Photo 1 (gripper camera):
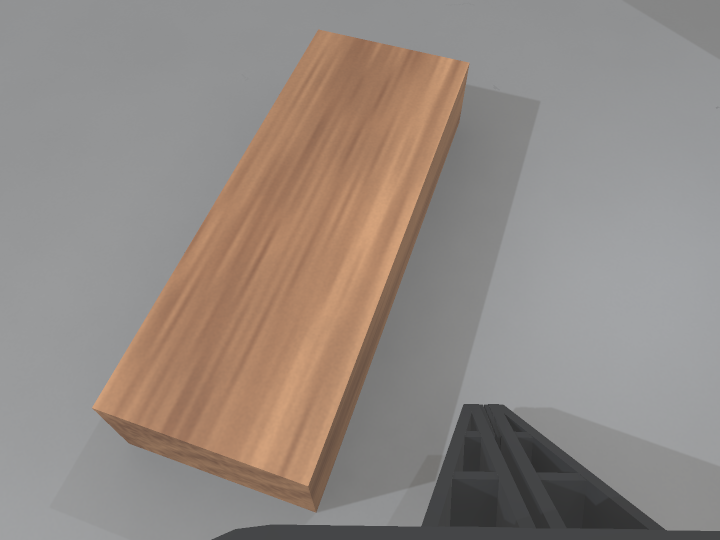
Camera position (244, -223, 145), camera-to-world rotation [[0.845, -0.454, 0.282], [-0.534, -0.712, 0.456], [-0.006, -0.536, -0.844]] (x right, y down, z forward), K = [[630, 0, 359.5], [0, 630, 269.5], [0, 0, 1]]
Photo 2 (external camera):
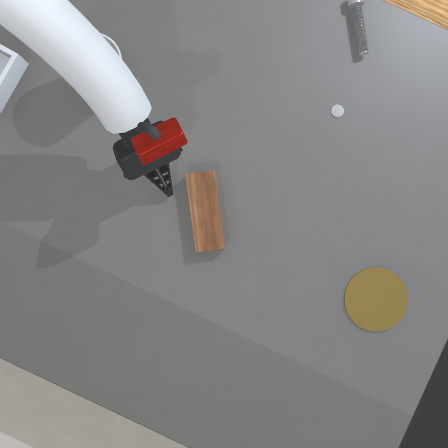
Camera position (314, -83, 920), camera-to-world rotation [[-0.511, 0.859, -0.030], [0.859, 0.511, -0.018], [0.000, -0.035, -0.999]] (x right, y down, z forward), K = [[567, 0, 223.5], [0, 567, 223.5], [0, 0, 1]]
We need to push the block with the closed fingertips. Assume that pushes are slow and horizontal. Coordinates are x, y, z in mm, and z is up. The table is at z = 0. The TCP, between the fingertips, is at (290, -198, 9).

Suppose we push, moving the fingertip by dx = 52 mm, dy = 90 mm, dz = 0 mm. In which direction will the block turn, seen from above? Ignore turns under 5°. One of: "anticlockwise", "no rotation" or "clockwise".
anticlockwise

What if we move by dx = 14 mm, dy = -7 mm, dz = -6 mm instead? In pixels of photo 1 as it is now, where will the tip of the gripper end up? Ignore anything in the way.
(546, 424)

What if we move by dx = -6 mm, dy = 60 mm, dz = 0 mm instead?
(320, 249)

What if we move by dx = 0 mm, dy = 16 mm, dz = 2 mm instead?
(439, 363)

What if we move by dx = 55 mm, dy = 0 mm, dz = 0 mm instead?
(658, 308)
